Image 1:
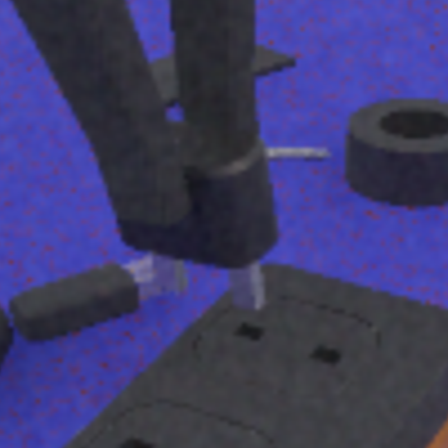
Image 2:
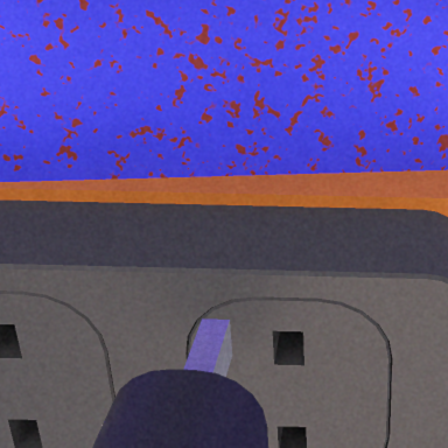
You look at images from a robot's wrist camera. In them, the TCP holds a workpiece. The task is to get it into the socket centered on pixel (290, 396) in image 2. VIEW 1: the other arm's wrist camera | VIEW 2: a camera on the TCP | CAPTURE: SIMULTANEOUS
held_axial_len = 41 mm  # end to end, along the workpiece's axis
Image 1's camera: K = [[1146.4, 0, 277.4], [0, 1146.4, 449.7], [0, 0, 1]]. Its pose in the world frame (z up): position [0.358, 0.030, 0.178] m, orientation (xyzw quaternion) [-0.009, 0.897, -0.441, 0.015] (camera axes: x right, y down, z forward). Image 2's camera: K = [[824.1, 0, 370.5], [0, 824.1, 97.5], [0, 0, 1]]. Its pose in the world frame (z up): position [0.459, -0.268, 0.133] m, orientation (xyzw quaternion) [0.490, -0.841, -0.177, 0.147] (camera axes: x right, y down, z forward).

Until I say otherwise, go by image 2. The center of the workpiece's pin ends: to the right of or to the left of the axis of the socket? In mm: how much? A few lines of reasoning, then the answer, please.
Leading end at [223, 393], socket at [290, 396]
Gap along the axis ≈ 14.5 mm
Pushed straight in, it lands at [238, 327]
Its miss has a component of 63.2 px to the left
Scale that way ≈ 5.88 px/mm
Offset = 63.2 / 5.88 = 10.7 mm
Answer: 10.7 mm left

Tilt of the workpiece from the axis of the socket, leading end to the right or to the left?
Right

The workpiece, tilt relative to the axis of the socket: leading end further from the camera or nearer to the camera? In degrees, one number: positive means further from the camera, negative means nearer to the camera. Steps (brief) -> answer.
If it were straight, the workpiece would be seen about 47° from end-on
It's seen about 44° from end-on
Its rear end leans 47 - 44 = 3° nearer to the camera, so its leading end points further from the camera
Answer: 3

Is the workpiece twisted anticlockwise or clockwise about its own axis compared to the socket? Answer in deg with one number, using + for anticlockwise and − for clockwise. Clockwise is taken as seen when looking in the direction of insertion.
1

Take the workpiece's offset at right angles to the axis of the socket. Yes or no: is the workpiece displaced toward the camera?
Yes

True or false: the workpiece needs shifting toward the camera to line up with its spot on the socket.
False
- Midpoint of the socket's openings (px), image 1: [287, 343]
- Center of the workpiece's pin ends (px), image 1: [211, 296]
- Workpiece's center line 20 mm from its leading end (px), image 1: [196, 224]
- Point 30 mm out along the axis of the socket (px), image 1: [279, 238]
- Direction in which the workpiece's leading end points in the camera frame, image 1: [0.13, 0.74, 0.66]
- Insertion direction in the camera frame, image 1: [0.07, 0.74, 0.67]
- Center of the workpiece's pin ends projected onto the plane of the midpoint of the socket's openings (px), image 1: [217, 345]
